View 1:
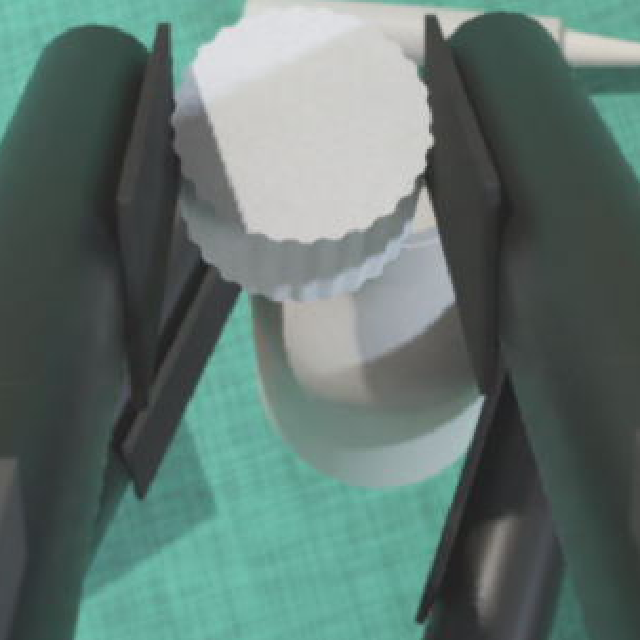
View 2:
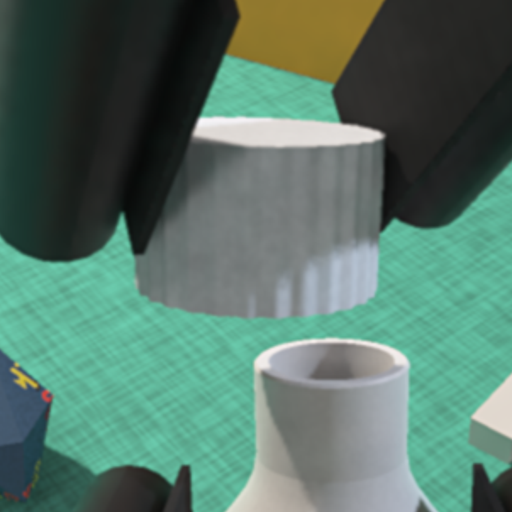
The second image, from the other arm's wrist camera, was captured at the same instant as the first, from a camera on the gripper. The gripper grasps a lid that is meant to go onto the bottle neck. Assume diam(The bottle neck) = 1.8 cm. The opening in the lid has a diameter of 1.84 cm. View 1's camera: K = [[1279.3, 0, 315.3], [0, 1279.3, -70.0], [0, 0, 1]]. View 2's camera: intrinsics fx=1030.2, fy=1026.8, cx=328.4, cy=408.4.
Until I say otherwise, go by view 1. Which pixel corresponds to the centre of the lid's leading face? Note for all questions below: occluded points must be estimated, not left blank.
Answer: (298, 186)
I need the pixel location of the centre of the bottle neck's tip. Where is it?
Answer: (399, 172)
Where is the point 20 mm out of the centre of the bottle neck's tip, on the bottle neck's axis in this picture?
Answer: (411, 82)
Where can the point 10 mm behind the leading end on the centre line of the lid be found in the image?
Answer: (301, 143)
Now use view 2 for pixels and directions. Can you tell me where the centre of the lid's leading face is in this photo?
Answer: (256, 285)
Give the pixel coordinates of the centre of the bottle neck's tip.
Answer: (331, 360)
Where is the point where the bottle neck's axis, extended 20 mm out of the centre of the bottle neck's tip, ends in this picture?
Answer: (331, 185)
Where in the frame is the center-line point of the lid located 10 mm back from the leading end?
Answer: (257, 186)
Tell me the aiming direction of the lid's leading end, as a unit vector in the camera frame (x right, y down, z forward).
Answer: [-0.03, 0.93, 0.36]
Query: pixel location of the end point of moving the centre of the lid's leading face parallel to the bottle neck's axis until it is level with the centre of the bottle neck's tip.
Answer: (259, 392)
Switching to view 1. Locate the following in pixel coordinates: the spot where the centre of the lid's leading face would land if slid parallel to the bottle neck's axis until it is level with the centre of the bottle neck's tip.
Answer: (299, 233)
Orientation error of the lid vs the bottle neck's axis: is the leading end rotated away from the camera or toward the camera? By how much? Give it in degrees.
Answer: Away, 1°
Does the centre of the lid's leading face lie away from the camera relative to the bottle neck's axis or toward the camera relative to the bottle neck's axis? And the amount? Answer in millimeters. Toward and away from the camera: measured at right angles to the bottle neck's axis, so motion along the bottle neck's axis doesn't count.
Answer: Toward, 8 mm
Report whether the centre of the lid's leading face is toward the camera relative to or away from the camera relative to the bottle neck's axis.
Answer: Toward
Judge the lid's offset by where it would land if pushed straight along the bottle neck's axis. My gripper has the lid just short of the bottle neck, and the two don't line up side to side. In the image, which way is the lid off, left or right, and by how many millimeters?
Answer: Left, 11 mm
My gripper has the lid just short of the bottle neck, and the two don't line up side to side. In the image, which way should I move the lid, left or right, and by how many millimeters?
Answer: Right, 11 mm
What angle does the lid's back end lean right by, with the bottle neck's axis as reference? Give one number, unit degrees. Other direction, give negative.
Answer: +2
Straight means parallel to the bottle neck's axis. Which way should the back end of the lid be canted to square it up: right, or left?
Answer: It should be canted left.
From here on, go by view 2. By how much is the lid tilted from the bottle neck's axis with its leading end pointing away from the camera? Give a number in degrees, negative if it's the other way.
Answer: +1
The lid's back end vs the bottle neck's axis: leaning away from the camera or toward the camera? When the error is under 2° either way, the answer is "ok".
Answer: ok
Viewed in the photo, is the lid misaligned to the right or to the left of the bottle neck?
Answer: Left
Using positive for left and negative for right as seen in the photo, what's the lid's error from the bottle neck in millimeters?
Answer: +8 mm
